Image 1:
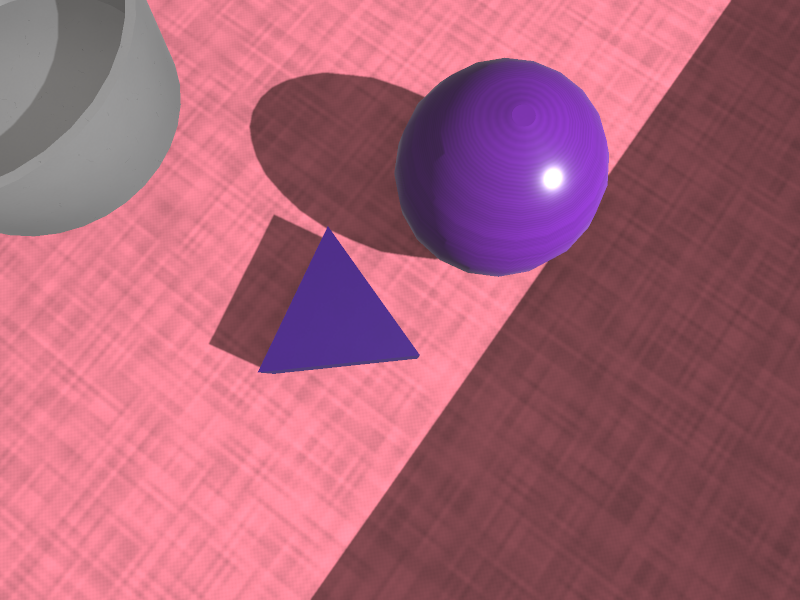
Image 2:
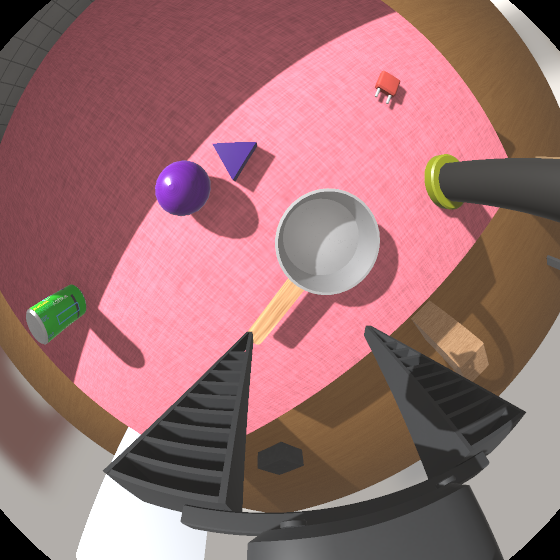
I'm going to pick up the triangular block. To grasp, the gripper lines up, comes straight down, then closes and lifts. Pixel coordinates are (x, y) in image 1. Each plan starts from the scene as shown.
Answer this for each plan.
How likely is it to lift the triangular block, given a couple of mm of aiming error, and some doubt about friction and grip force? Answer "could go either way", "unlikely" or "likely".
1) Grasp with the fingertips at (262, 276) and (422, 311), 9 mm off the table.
could go either way
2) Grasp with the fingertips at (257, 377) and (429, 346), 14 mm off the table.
likely
